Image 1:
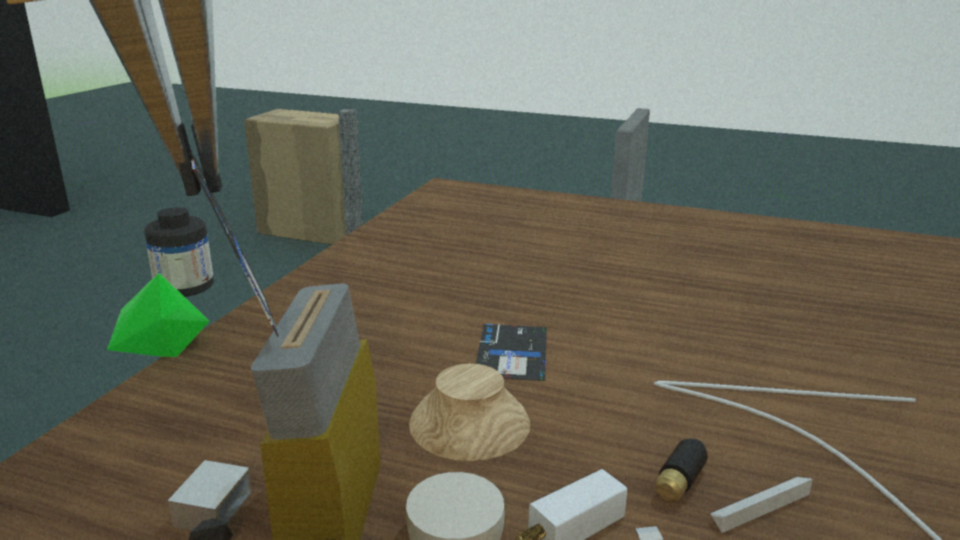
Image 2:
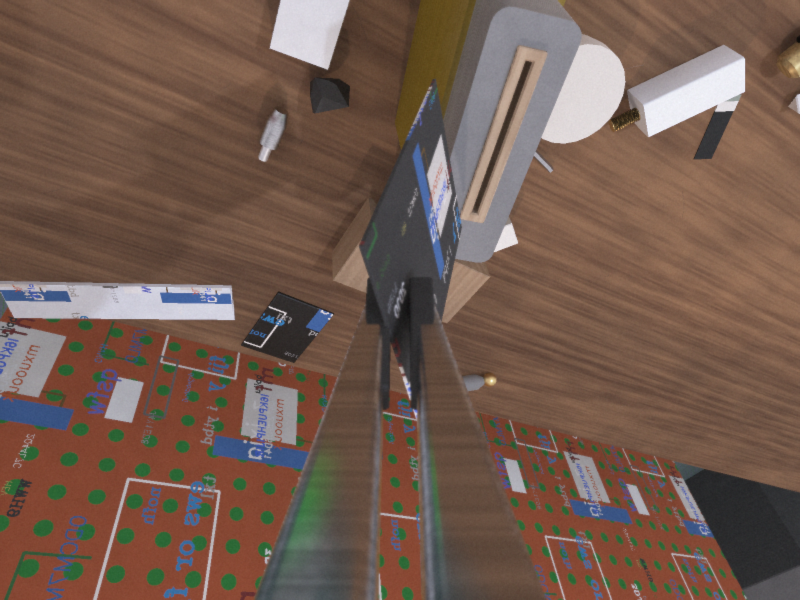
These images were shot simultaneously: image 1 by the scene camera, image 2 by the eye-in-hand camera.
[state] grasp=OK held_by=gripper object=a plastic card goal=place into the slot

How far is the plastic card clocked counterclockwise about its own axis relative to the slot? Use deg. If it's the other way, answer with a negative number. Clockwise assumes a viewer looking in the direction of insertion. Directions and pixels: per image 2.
24.9
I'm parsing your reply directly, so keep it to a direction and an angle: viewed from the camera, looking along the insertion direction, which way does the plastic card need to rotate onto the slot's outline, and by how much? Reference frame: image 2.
clockwise 24.9°
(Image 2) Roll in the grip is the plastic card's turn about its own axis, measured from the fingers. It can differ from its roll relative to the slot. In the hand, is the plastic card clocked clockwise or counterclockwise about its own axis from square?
Counterclockwise
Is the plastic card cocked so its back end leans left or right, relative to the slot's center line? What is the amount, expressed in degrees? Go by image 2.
Left, 10.8°
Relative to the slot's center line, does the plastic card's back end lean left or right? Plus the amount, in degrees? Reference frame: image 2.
Left, 10.8°
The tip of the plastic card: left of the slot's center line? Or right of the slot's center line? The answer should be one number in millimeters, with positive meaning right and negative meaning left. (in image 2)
-17
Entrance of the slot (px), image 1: x=307, y=315
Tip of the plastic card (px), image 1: x=271, y=316
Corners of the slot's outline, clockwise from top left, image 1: x=318, y=292, x=322, y=292, x=294, y=341, x=290, y=341
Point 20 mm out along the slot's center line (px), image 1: x=299, y=279
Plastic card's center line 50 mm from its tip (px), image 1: x=227, y=228
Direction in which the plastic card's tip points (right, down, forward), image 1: [0.31, 0.86, 0.41]
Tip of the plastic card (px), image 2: x=448, y=159
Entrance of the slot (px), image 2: x=499, y=145
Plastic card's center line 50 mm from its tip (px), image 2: x=422, y=248
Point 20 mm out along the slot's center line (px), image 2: x=507, y=175
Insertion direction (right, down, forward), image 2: [0.02, -0.67, 0.74]
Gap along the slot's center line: 4 mm
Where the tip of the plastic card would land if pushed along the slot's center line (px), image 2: x=448, y=154
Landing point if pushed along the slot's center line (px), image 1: x=273, y=324
